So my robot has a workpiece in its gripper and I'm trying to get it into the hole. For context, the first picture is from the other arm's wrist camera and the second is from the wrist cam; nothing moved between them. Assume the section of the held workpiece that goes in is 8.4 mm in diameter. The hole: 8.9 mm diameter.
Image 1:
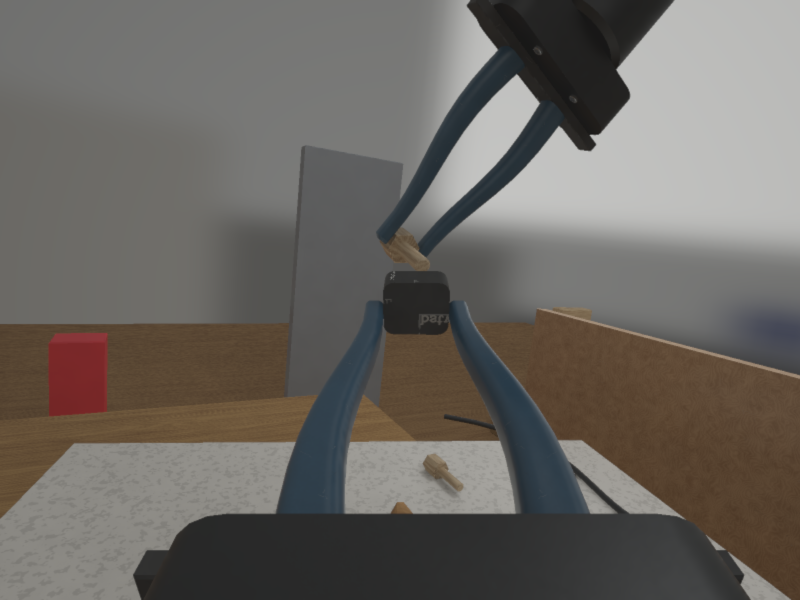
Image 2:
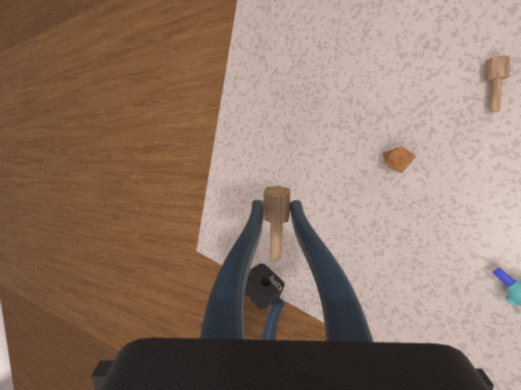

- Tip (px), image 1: (423, 266)
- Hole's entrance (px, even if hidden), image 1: (420, 292)
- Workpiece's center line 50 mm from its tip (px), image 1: (395, 241)
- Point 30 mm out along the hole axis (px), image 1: (419, 270)
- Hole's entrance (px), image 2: (265, 281)
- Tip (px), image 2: (275, 258)
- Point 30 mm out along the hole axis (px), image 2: (275, 256)
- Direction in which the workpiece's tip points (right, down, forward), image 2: [0.00, 0.92, 0.39]
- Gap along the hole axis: 30.6 mm
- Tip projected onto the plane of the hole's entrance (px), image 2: (265, 284)
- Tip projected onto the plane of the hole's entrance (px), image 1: (424, 288)
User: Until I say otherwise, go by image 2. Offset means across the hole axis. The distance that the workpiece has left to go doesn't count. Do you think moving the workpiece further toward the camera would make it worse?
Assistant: Yes
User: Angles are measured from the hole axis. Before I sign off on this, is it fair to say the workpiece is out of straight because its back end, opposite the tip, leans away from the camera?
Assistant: Yes
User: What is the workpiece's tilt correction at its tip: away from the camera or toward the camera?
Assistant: The tip needs 10° away from the camera.
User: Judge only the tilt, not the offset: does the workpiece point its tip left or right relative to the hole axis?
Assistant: Right
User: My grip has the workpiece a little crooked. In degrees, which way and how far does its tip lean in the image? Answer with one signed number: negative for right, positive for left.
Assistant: -16°
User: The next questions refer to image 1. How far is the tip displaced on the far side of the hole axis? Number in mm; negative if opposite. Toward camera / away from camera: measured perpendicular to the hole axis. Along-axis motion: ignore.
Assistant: -1.9
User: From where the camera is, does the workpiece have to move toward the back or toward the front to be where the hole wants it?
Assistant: back
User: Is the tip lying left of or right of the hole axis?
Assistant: Right
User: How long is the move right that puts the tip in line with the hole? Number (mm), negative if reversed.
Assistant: -1.8
